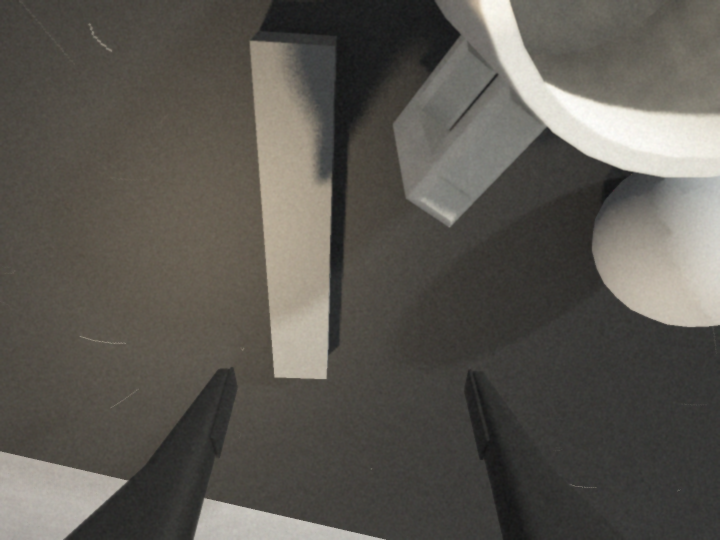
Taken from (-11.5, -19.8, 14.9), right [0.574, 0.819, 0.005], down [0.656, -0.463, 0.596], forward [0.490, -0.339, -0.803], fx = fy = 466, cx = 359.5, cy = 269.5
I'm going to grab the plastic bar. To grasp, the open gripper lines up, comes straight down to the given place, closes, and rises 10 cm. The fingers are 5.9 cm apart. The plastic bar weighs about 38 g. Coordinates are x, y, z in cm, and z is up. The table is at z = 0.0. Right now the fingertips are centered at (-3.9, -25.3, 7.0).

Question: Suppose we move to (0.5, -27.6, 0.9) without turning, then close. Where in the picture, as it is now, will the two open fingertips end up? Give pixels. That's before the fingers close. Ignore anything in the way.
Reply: (299, 343) and (438, 345)

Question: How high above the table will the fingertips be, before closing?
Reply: 0.9 cm

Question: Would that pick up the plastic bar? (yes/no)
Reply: no

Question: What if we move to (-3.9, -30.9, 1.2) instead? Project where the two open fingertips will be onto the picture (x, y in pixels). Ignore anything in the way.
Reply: (162, 317) and (311, 319)

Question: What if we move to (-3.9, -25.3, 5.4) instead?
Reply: (247, 333) and (455, 335)

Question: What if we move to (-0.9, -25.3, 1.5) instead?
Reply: (321, 308) and (475, 309)

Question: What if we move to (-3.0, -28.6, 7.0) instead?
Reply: (172, 438) and (376, 440)

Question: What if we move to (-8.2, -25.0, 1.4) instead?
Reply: (183, 154) and (376, 157)

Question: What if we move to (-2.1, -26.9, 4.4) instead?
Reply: (254, 365) and (432, 367)

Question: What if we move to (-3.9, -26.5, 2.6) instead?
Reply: (236, 289) and (409, 292)
